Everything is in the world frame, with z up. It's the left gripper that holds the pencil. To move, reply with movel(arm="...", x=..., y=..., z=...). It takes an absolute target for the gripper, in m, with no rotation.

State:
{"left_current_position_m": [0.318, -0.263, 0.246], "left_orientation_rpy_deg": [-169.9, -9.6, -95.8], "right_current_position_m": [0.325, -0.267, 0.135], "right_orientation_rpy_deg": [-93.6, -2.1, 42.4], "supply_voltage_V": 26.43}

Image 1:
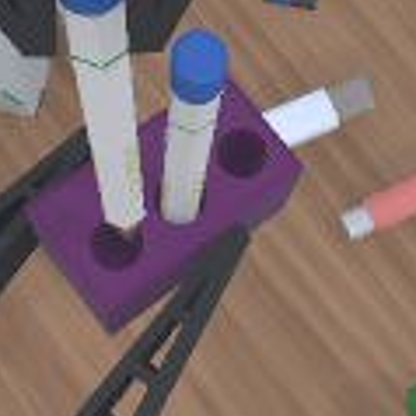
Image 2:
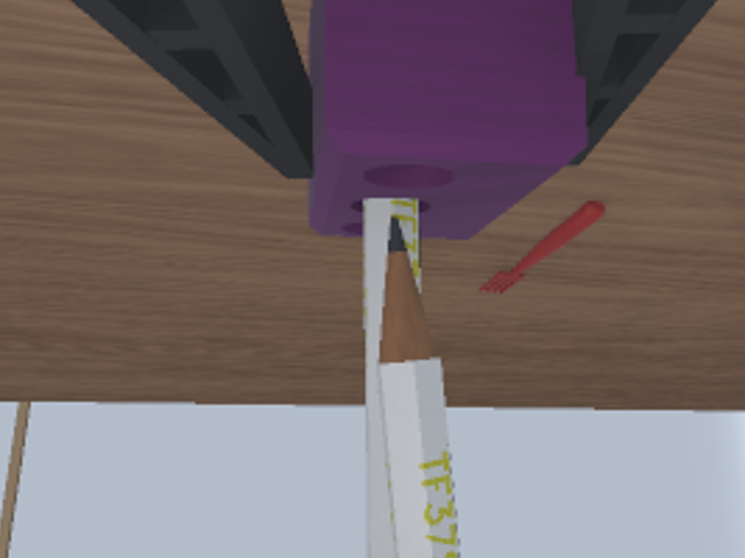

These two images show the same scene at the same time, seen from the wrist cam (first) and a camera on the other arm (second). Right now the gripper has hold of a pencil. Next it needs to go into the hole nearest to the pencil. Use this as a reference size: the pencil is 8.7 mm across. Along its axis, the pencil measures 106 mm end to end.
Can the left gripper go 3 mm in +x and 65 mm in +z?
movel(arm="left", x=0.321, y=-0.263, z=0.311)

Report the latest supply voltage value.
26.43 V
